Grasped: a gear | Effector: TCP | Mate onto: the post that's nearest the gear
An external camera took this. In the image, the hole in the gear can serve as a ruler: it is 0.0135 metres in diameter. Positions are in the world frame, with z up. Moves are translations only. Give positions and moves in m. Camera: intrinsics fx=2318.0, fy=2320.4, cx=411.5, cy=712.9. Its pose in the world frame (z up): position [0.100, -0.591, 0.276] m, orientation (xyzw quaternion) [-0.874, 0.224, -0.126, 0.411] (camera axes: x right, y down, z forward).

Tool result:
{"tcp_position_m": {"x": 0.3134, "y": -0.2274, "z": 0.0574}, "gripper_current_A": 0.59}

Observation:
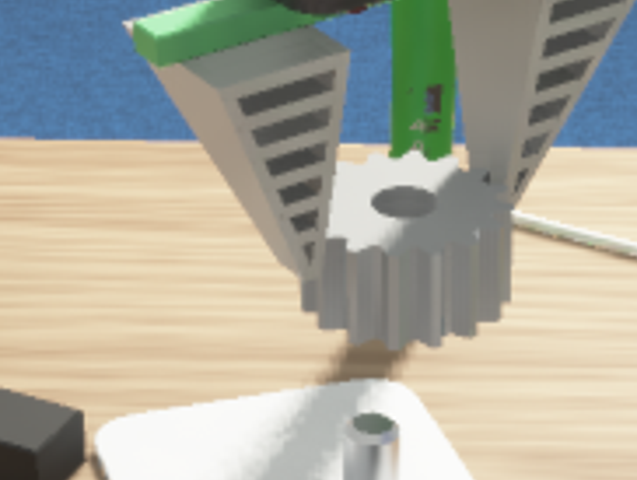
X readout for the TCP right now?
0.3134
